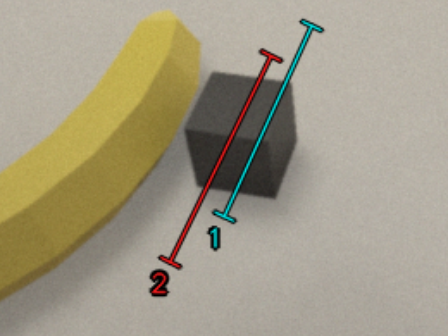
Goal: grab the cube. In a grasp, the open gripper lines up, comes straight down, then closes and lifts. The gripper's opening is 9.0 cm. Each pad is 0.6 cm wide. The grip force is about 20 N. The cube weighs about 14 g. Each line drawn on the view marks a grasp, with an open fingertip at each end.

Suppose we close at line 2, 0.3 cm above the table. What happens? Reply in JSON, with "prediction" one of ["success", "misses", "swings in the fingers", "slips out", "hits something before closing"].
{"prediction": "success"}
